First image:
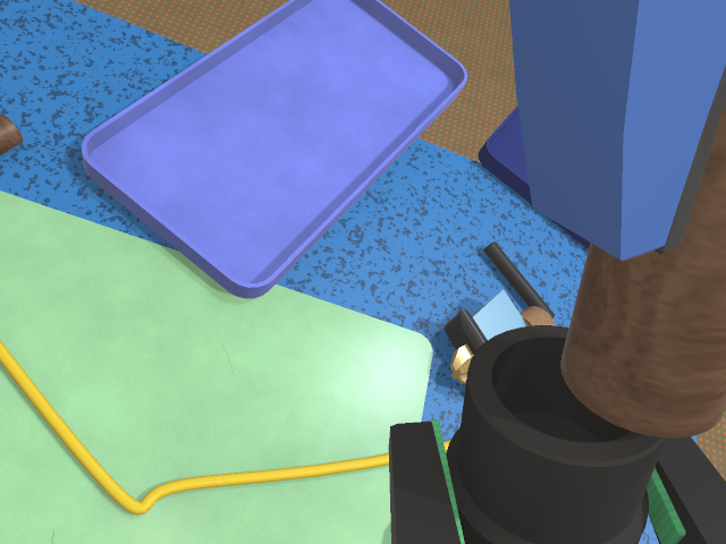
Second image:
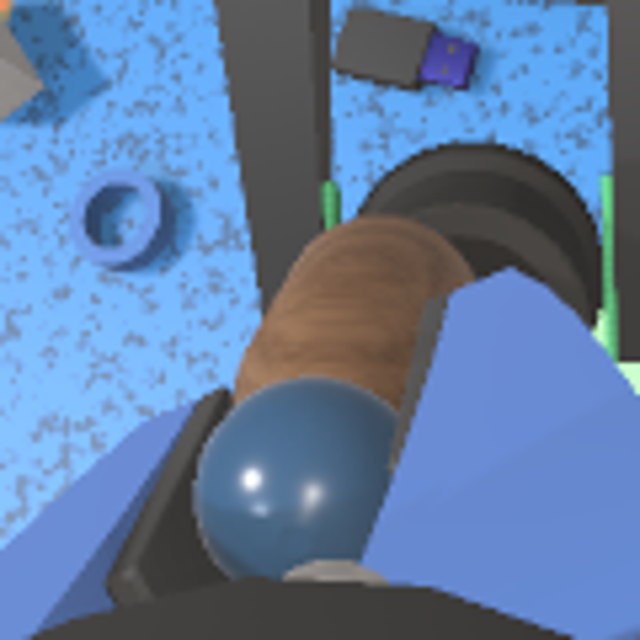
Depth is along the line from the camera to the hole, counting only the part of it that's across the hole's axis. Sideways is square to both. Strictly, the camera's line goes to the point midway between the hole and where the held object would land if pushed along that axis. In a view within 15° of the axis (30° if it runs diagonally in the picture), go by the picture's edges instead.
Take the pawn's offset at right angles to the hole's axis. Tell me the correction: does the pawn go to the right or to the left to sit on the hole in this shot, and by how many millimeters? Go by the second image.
To the right, 7.4 millimeters
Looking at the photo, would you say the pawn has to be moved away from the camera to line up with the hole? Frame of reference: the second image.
Yes
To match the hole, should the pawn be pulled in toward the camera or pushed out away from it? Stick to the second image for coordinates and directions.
Pushed out
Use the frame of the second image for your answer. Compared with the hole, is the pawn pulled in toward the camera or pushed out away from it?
Pulled in
